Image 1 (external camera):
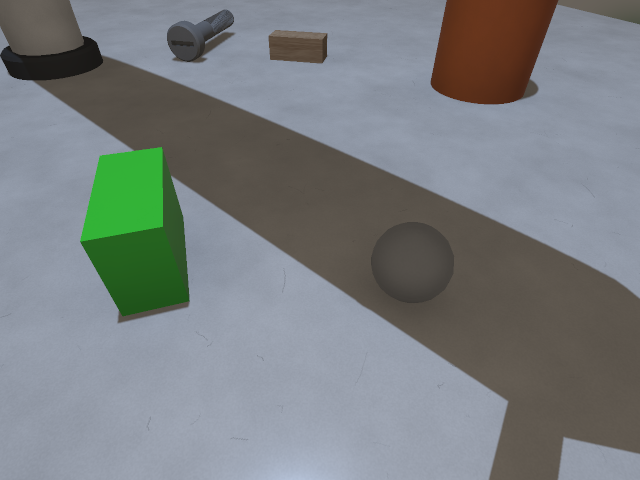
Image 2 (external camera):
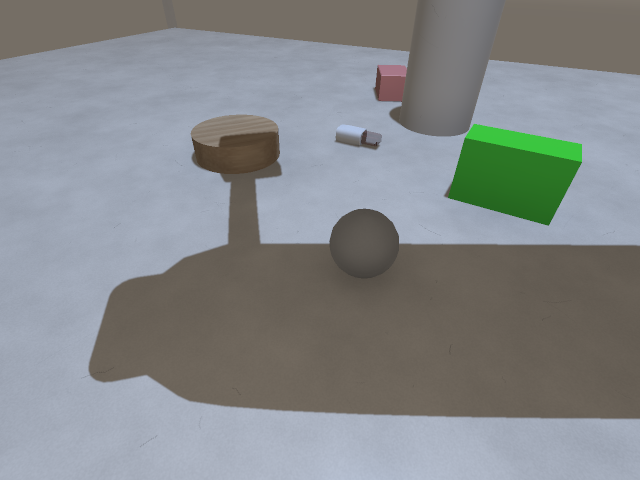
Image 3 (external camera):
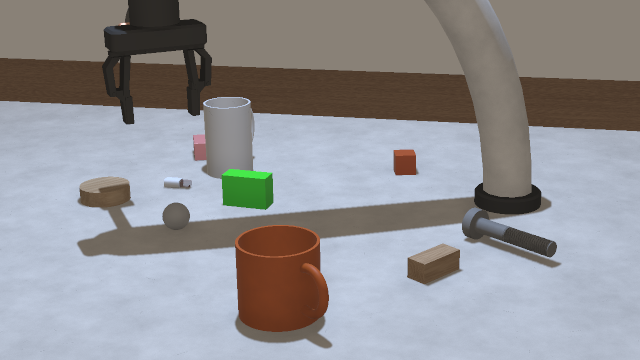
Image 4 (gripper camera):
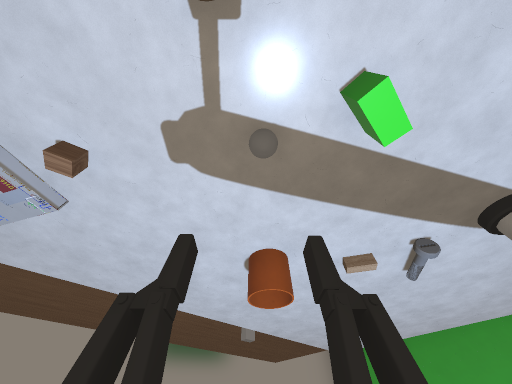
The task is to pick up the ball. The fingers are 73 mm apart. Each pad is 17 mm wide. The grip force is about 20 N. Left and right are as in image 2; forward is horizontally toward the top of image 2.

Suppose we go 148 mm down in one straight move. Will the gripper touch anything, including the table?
No
